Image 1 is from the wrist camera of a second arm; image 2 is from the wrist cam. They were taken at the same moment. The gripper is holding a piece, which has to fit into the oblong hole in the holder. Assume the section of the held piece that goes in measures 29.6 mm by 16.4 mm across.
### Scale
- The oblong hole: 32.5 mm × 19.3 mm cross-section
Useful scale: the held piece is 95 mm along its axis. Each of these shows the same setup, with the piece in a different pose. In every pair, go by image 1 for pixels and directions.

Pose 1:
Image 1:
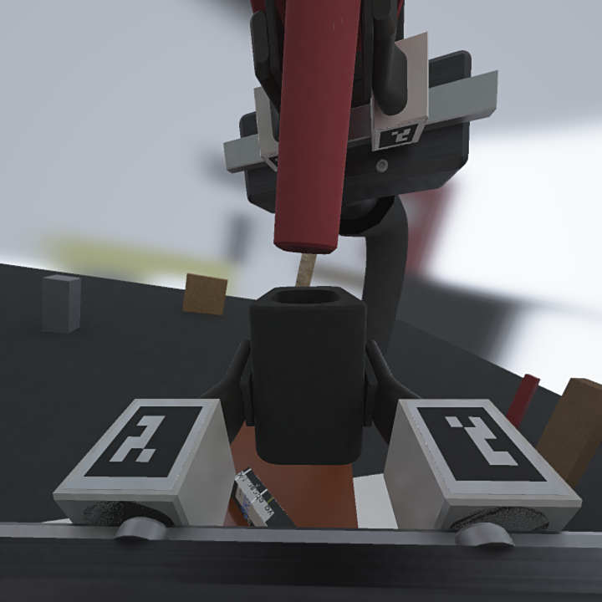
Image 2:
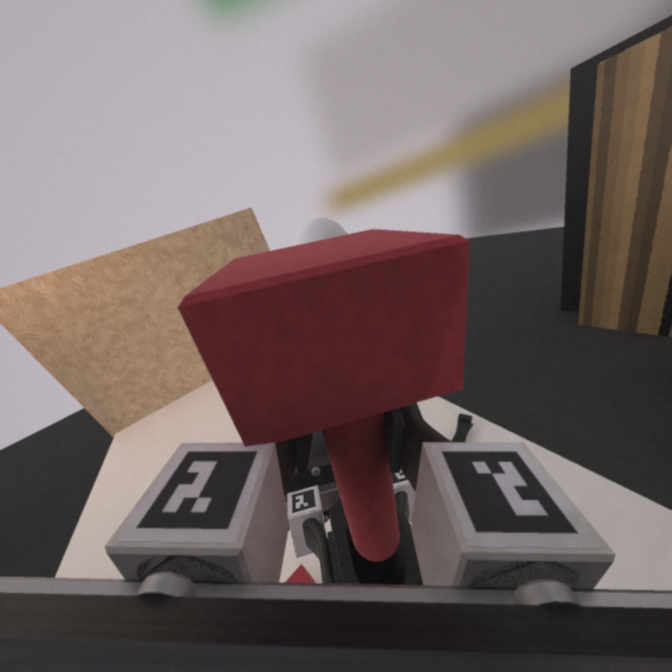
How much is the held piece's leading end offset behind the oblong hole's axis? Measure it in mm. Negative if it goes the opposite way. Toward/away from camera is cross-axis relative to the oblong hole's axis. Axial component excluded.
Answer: -2

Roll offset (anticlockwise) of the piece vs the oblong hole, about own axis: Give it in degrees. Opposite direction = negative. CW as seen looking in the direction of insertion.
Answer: -2

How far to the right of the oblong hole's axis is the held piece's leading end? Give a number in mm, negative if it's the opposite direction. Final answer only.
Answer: 0

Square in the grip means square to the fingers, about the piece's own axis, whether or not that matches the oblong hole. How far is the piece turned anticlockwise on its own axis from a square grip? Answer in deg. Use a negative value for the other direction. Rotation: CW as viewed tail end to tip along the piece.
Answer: 13
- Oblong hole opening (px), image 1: (305, 295)

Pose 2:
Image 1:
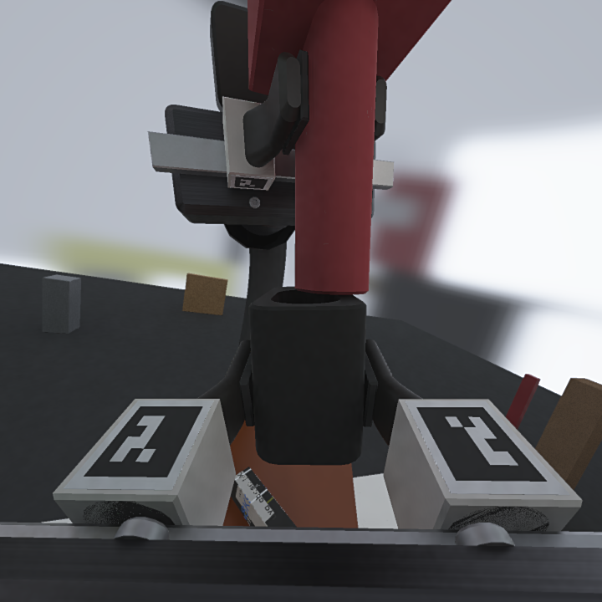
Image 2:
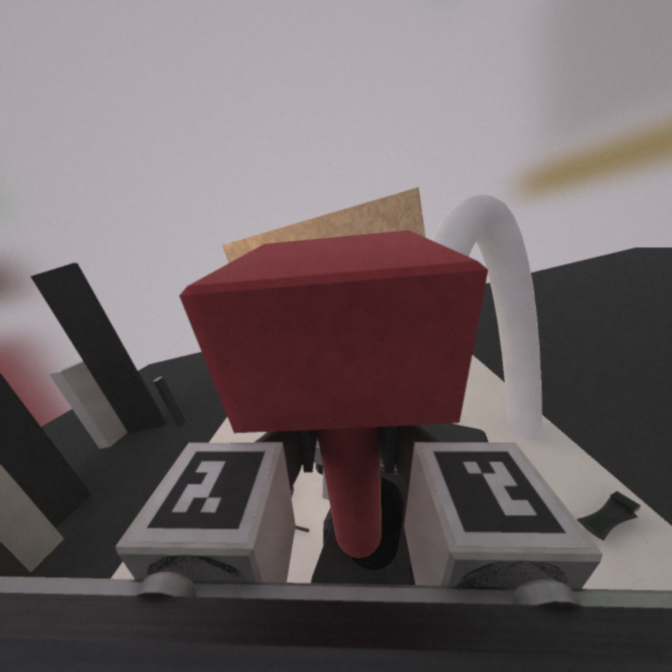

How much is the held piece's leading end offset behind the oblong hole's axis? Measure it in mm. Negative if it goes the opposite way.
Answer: 1

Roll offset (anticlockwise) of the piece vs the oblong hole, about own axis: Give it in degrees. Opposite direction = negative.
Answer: 19

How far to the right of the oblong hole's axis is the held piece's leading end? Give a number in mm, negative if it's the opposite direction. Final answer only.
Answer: 7

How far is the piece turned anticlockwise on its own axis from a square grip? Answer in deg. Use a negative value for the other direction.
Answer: 0
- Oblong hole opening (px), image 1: (305, 295)

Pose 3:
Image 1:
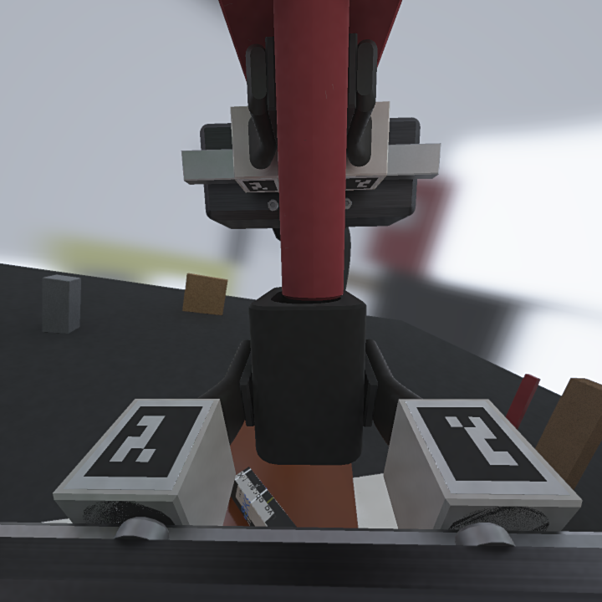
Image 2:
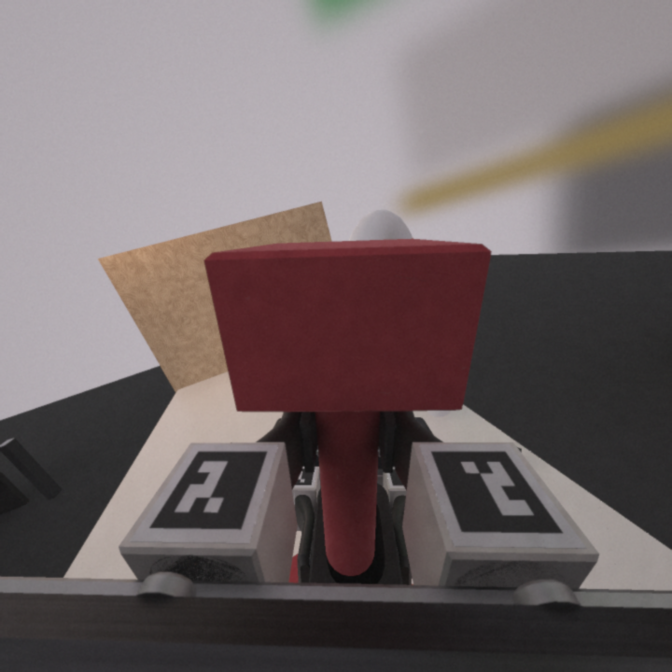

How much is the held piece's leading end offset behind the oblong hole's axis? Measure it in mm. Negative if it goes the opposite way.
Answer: -2

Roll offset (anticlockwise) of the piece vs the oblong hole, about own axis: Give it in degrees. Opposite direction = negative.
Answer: 0

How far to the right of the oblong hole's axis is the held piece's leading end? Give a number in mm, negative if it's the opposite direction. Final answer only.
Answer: 2

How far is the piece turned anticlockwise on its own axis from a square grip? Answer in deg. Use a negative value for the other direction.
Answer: 0
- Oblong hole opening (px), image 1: (305, 295)

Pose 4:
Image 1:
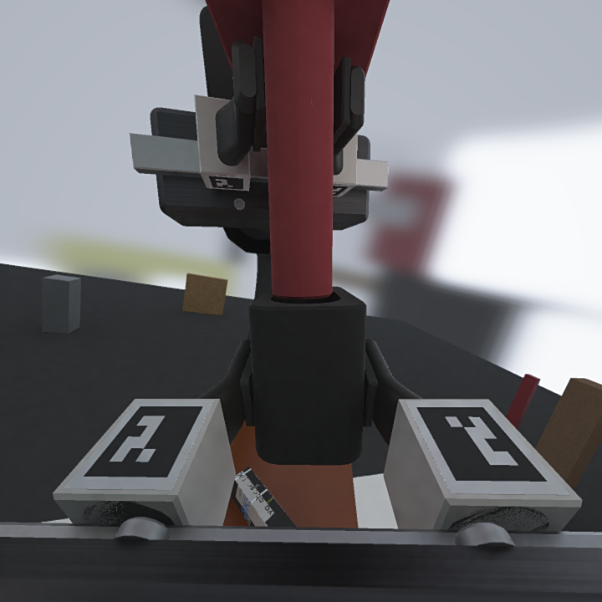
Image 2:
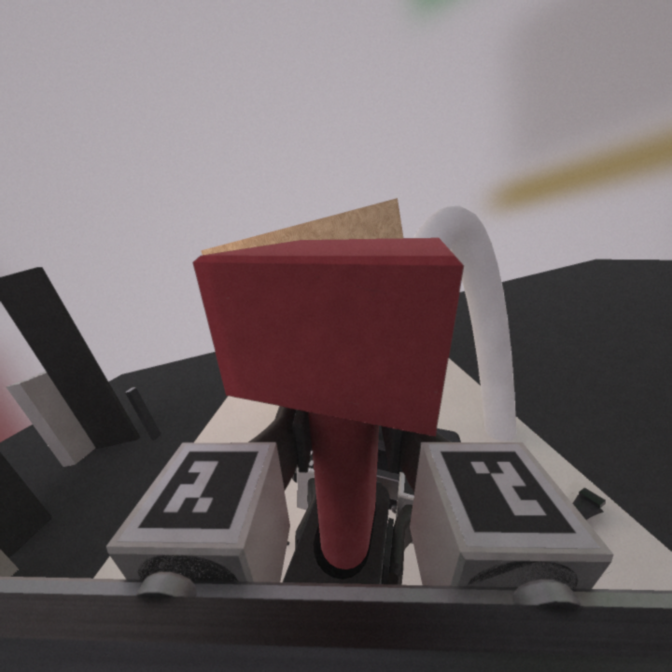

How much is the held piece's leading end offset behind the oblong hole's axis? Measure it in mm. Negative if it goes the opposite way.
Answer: -1

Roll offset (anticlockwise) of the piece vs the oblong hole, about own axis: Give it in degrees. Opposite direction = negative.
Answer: 0

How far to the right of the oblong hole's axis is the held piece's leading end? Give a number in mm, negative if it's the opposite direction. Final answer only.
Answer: -1

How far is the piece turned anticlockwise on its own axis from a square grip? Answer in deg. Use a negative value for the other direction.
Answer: -16
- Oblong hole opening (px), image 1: (305, 295)

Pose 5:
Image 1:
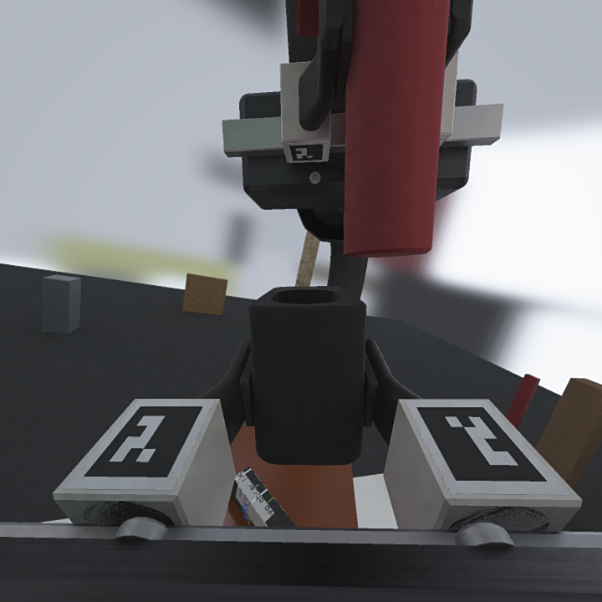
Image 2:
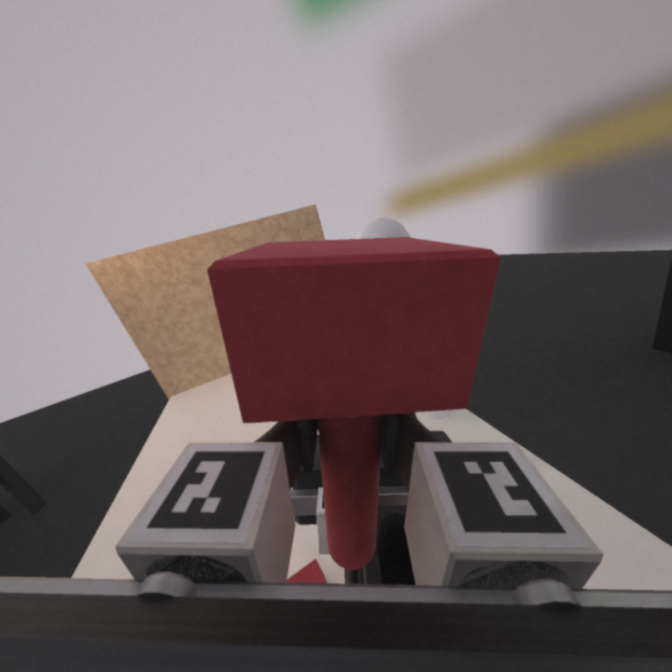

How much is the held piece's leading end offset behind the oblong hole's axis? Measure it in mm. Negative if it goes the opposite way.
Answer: -5

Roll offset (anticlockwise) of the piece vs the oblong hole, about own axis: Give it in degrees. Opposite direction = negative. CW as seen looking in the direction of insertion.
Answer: 3

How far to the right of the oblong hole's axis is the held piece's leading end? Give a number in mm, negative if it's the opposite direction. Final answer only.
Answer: 21

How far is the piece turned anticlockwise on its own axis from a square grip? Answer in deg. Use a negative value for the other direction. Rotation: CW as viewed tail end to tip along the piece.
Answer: 5
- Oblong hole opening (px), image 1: (305, 295)

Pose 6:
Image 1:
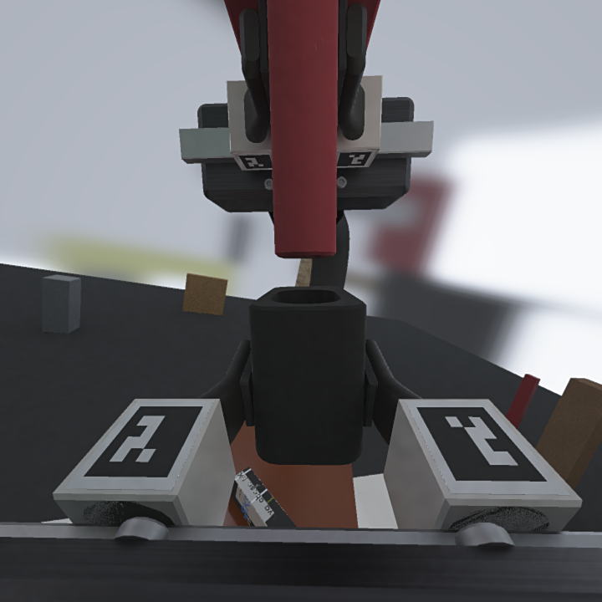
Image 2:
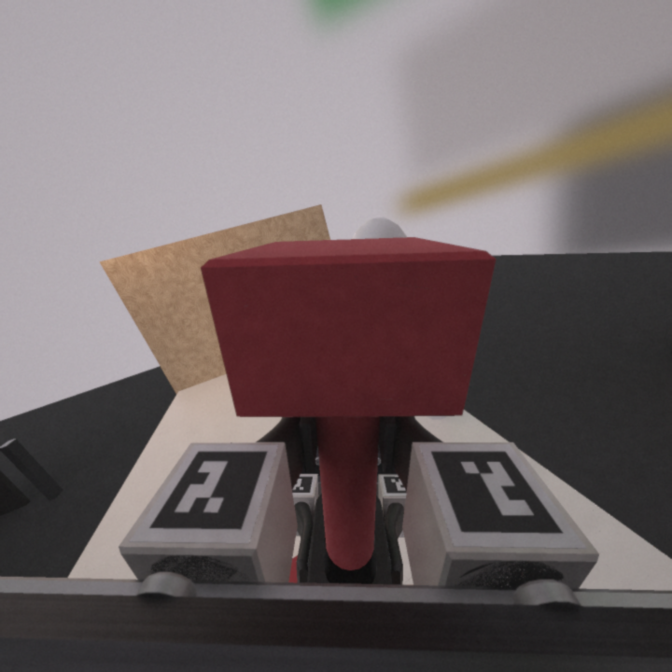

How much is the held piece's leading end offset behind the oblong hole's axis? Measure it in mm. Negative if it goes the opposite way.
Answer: 0

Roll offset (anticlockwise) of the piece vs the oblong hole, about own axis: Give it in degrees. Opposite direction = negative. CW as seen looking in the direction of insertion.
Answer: 0

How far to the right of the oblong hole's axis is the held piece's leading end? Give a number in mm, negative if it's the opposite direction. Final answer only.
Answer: 0

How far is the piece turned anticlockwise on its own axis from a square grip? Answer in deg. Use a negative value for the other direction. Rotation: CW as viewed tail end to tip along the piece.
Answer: 0
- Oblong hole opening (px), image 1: (305, 295)
